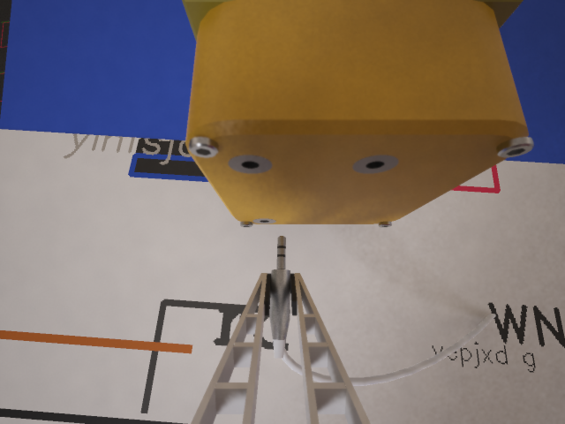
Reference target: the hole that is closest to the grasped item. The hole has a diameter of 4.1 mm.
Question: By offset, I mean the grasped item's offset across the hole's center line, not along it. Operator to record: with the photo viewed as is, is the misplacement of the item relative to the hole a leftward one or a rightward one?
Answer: Rightward

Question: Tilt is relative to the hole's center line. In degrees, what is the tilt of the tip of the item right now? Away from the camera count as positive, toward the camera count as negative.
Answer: +4.3°

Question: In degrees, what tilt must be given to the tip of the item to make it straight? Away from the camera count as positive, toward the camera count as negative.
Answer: -4.3°

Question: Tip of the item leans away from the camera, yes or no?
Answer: Yes

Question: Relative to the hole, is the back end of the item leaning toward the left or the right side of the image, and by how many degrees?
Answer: Toward the left side, 1.5 degrees

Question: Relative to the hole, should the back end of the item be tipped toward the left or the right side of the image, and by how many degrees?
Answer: Toward the right side, 1.5 degrees

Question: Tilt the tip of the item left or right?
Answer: Left
